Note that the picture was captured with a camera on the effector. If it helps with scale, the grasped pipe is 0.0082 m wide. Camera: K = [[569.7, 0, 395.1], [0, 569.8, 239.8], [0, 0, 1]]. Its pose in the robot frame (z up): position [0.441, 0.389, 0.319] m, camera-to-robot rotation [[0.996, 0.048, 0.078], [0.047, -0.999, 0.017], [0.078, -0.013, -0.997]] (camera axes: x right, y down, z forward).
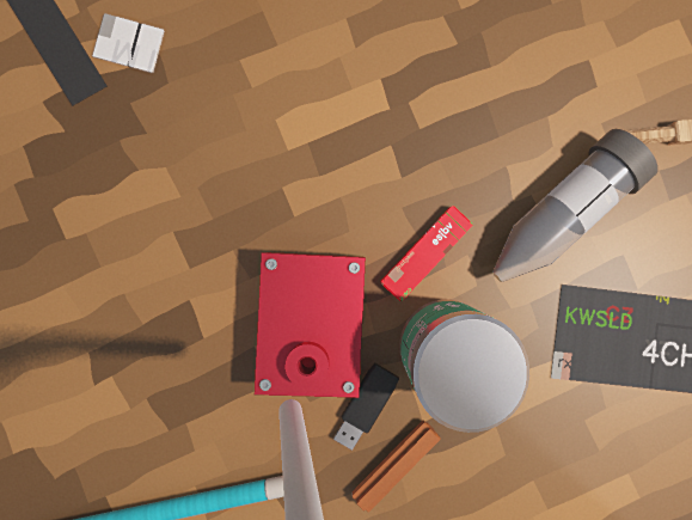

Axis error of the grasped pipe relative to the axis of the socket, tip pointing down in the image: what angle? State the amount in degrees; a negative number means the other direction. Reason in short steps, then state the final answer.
Tip at (290, 410)
50 mm back along its center line: (297, 462)
If it were straight, that would be at (271, 462)
The difference has a component of 1.4 px down in the image
At about 3.65 px/mm, that's 1.4 / 3.65 = 0.4 mm
Its tail end leans asin(0.4 / 50) = 0° that way
=> 0
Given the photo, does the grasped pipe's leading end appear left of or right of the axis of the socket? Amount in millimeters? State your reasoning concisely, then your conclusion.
Tip at (290, 410), socket at (306, 366)
Gap along the axis ≈ 73.5 mm
Pushed straight in, it lands at (306, 368)
Its miss has a component of 0.8 px left
Scale that way ≈ 2.06 px/mm
Offset = 0.8 / 2.06 = 0.4 mm
=> left, 0.4 mm
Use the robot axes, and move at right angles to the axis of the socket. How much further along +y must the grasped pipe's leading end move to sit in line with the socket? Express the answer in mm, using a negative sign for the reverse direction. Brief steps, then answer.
Move right ≈ 0.4 mm, along [1.00, 0.05, 0.00]
Move down in the image ≈ -0.9 mm, along [0.05, -1.00, 0.00]
y: 0.4 × 0.05 + -0.9 × -1.0 = 0.9 mm
=> 0.9
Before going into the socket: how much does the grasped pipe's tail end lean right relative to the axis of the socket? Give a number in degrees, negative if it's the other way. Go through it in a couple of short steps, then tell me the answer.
Tip at (290, 410)
50 mm back along its center line: (297, 462)
If it were straight, that would be at (271, 462)
The difference has a component of 25.6 px right
At about 3.67 px/mm, that's 25.6 / 3.67 = 7.0 mm
Its tail end leans asin(7.0 / 50) = 8° that way, so its tip points left
=> 8
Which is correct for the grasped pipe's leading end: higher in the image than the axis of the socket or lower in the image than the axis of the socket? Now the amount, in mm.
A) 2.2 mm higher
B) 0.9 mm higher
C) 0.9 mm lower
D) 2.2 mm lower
C
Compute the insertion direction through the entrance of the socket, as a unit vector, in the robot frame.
[0.00, 0.00, -1.00]
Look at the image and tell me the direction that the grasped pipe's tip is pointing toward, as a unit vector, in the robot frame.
[-0.14, 0.00, -0.99]
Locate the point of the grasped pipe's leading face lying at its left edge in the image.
(278, 411)
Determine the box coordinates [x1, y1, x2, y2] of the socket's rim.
[298, 357, 315, 374]
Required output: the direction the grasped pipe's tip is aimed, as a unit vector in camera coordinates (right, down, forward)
[-0.22, 0.01, 0.98]
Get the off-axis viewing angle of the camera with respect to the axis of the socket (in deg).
12 deg
